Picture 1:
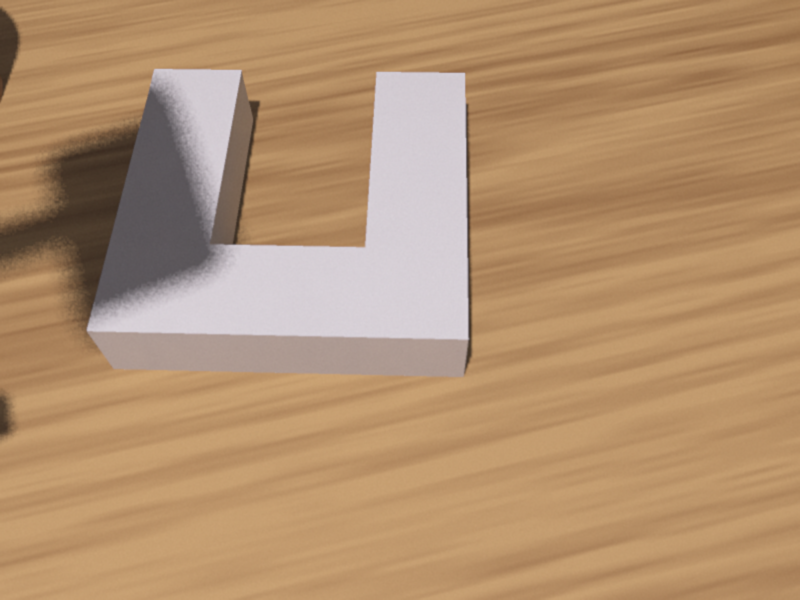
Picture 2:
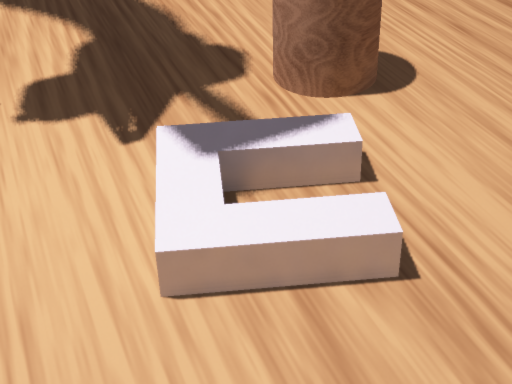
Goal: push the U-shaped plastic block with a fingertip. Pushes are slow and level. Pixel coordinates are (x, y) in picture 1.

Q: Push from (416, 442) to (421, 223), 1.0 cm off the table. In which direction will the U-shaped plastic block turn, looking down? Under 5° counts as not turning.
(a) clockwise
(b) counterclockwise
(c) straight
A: b
